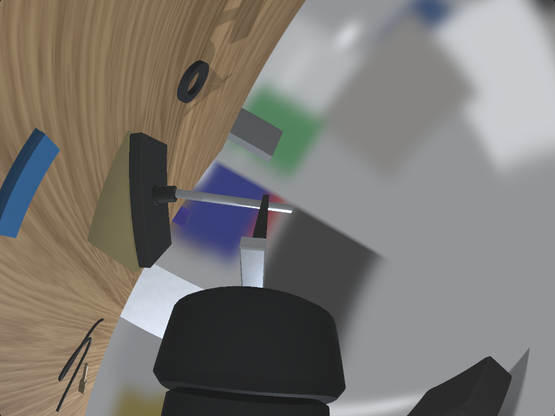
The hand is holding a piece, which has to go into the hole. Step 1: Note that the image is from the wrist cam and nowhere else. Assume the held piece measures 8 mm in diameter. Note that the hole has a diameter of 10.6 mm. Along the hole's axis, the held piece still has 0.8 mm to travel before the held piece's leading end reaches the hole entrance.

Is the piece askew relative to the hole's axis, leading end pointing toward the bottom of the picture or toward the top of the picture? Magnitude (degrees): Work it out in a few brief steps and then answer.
Leading end at [176, 193]
50 mm back along its center line: [230, 200]
If it were straight, that would be at [230, 191]
The difference has a component of 9.1 px toward the bottom of the picture
At about 1.13 px/mm, that's 9.1 / 1.13 = 8.1 mm
Its rear end leans asin(8.1 / 50) = 9° that way, so its leading end points toward the top of the picture
Answer: up, 9°
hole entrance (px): [175, 193]
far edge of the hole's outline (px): [177, 193]
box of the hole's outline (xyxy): [173, 188, 177, 199]
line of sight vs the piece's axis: 73°
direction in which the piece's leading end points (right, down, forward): [-0.97, -0.13, -0.18]
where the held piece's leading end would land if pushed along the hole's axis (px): [175, 193]
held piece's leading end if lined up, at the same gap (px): [176, 193]
